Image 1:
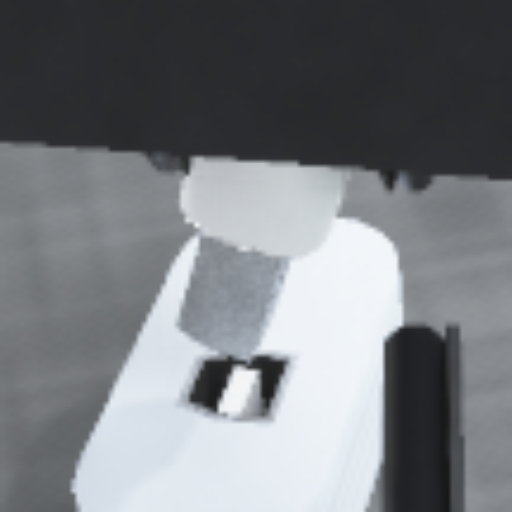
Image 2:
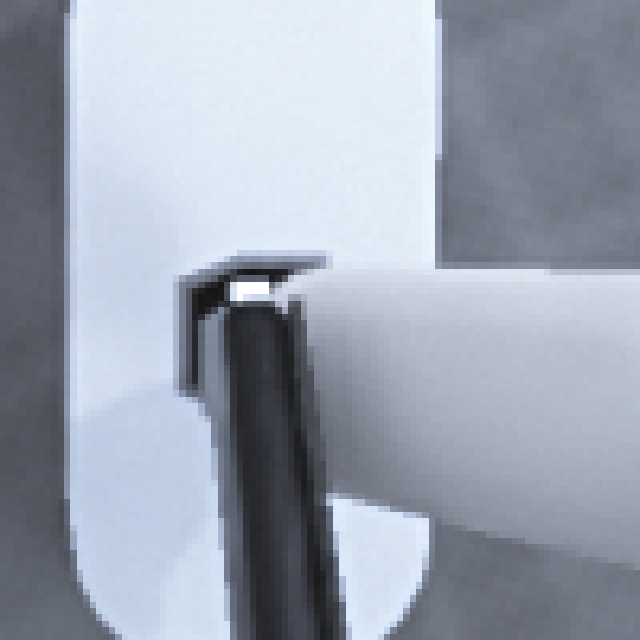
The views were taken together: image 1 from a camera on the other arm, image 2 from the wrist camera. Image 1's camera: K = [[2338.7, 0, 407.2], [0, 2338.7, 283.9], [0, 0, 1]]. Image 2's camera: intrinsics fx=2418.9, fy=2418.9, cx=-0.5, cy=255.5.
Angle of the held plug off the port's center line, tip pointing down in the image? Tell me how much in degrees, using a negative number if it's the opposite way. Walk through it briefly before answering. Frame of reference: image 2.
Tip at (259, 366)
30 mm back along its center line: (526, 400)
If it were straight, that would be at (329, 484)
The difference has a component of 76.5 px up in the image
At about 21.55 px/mm, that's 76.5 / 21.55 = 3.5 mm
Its tail end leans asin(3.5 / 30) = 7° that way, so its tip points down in the image
Answer: 7

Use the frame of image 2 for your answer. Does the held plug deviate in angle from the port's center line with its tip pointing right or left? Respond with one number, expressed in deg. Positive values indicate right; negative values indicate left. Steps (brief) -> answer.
Tip at (259, 366)
30 mm back along its center line: (526, 400)
If it were straight, that would be at (329, 484)
The difference has a component of 201.5 px right
At about 21.96 px/mm, that's 201.5 / 21.96 = 9.2 mm
Its tail end leans asin(9.2 / 30) = 18° that way, so its tip points left
Answer: -18
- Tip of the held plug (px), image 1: (223, 327)
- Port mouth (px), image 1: (236, 384)
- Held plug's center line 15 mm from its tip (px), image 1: (263, 187)
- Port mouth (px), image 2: (253, 336)
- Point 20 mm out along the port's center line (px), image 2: (292, 399)
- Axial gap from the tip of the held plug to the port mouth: 6.9 mm
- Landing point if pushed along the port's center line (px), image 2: (247, 345)
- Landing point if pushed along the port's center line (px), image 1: (231, 387)
